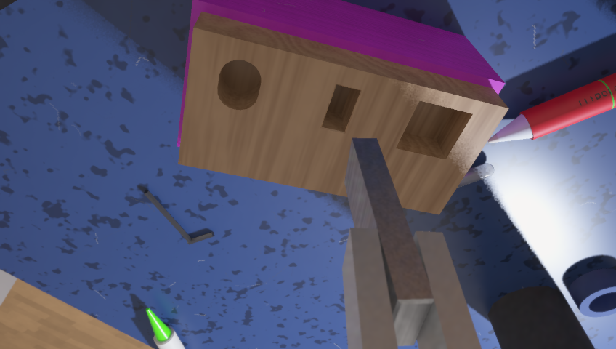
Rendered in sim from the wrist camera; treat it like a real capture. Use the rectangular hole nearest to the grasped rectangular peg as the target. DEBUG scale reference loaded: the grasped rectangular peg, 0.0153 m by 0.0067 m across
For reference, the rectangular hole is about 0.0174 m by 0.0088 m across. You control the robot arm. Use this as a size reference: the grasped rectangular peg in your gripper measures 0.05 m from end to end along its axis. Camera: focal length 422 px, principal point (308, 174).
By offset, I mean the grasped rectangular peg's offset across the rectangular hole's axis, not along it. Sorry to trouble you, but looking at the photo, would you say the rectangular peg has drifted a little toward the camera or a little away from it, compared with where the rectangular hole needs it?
toward

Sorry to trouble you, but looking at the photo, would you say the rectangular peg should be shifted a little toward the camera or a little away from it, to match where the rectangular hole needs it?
away
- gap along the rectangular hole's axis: 37.1 mm
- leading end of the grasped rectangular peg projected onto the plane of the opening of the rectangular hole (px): (346, 94)

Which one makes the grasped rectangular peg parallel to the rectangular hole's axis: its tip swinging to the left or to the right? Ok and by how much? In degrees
right, 3°

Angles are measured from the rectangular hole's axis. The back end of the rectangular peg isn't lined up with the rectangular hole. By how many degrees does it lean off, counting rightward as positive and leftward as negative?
+3°
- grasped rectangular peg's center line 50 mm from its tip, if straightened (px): (393, 324)
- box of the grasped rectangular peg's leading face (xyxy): [346, 138, 374, 179]

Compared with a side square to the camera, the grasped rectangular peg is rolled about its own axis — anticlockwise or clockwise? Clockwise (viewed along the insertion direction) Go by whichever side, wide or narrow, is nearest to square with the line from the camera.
clockwise

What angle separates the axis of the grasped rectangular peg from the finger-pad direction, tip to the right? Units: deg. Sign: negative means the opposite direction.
-5
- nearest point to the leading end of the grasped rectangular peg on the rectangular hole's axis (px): (352, 176)
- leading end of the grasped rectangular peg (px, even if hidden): (359, 159)

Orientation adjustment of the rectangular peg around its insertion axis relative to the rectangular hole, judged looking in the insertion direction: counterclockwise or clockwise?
clockwise
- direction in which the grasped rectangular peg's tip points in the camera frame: [-0.08, -0.64, 0.77]

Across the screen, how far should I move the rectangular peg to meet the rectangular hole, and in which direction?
2.8 mm to the left

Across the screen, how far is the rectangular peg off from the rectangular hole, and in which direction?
2.8 mm to the right
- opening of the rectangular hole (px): (340, 109)

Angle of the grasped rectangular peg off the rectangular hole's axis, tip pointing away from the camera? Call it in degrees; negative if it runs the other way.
-1
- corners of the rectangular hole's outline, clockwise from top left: (336, 85), (361, 91), (344, 132), (321, 127)
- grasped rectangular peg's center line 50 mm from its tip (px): (407, 325)
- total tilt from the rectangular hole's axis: 3°
